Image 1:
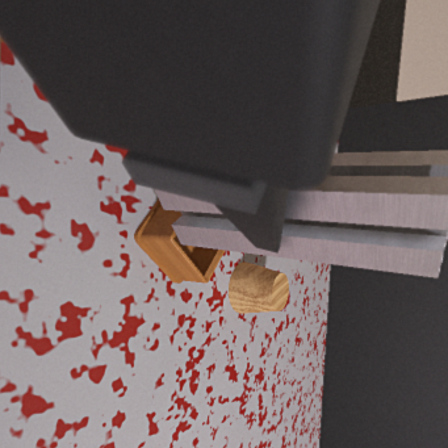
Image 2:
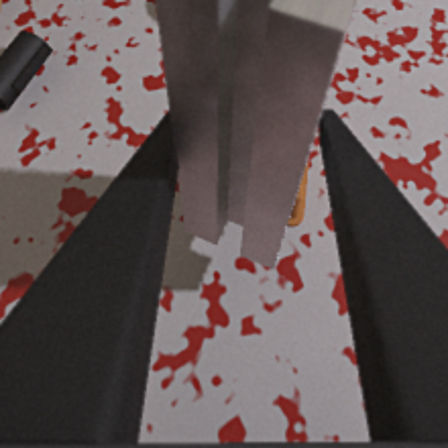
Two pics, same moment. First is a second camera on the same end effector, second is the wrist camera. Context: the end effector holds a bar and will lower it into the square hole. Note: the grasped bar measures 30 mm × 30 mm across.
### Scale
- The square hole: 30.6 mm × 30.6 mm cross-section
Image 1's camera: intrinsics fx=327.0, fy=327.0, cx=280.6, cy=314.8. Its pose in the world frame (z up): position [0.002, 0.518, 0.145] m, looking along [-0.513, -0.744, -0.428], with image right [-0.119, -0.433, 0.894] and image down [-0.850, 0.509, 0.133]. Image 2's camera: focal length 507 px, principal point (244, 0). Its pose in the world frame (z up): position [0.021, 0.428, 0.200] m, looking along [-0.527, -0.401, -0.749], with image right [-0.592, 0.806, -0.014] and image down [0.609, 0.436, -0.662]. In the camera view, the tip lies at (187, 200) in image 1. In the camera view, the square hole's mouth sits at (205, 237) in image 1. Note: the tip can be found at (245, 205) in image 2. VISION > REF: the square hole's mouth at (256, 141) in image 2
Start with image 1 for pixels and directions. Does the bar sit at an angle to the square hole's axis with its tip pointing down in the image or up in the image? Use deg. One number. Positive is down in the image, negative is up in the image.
-3.2

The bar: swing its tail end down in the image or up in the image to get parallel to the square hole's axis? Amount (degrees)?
Up, 3.2°

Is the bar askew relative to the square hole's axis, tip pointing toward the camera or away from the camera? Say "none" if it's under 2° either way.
none

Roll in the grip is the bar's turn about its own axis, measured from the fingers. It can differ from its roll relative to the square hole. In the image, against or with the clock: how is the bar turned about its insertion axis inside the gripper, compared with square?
with the clock

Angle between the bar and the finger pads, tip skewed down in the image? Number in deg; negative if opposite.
-3.3

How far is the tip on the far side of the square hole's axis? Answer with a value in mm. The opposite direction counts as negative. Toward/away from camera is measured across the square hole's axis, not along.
-17.8

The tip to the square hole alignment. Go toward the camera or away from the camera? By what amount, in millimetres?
Away, 17.8 mm

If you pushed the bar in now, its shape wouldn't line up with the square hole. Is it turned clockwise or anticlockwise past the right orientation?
It's turned clockwise past it.

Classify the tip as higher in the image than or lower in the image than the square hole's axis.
Higher

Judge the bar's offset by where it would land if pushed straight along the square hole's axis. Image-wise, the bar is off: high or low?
High
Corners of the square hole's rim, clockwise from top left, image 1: (203, 196), (228, 237), (206, 276), (177, 238)
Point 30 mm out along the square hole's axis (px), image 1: (251, 239)
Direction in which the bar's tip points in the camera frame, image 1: [-0.88, -0.19, 0.43]
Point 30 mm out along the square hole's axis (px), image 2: (256, 99)
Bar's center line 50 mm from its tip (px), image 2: (253, 133)
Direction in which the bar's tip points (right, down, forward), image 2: [-0.04, 0.67, 0.74]
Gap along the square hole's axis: 4.5 mm
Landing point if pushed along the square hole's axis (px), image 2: (245, 210)
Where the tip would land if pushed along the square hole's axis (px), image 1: (180, 201)
